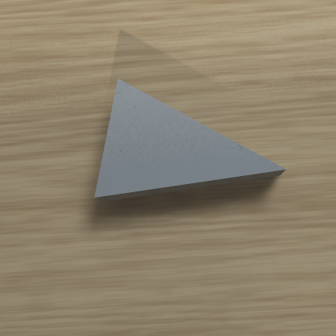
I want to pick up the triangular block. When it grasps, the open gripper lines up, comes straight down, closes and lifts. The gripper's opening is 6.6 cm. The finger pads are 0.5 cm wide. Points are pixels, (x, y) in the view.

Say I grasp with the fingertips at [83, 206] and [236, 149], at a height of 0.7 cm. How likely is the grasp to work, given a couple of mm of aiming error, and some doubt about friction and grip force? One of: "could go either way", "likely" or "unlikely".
unlikely
